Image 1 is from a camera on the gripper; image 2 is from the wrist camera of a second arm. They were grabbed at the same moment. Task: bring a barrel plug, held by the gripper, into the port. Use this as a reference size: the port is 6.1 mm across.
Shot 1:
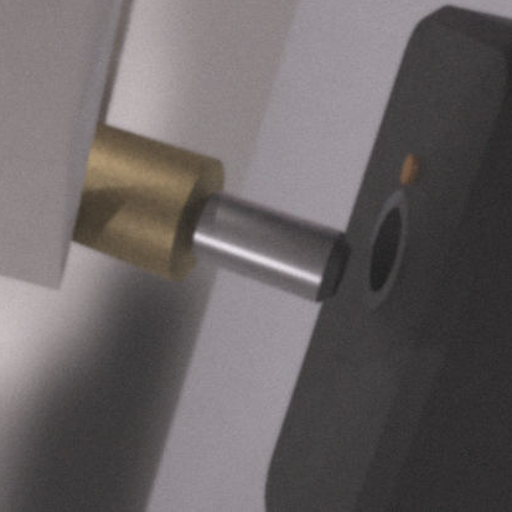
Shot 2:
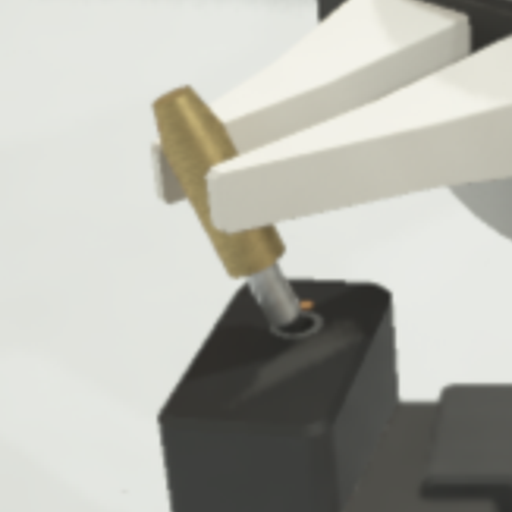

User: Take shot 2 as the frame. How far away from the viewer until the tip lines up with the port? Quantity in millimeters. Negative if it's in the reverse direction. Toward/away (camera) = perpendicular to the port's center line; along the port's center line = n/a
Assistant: 2.2
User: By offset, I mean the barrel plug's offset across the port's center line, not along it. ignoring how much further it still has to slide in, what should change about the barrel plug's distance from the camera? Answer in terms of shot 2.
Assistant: make it farther
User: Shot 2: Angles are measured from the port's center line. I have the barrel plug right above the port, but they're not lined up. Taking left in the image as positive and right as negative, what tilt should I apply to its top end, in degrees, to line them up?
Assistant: -20°
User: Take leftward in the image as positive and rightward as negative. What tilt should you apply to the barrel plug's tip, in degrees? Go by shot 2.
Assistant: 20°
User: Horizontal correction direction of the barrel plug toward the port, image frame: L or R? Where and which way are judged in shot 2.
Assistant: R
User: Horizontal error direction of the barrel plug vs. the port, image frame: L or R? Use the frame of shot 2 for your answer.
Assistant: L
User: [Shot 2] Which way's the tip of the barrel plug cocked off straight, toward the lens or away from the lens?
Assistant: Toward
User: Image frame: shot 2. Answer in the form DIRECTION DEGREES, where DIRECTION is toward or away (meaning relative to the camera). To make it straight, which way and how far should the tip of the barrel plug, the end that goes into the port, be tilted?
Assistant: away 6
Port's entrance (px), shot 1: [385, 249]
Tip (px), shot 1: [341, 271]
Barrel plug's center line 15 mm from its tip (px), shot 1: [150, 204]
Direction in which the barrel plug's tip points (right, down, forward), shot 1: [0.85, 0.30, -0.44]
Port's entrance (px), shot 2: [296, 324]
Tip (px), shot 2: [287, 319]
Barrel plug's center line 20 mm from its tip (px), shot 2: [231, 211]
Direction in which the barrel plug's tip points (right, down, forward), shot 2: [0.37, 0.85, 0.37]
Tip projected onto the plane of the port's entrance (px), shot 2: [288, 332]
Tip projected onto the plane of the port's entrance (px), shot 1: [373, 279]
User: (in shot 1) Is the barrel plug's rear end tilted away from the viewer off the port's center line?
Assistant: Yes
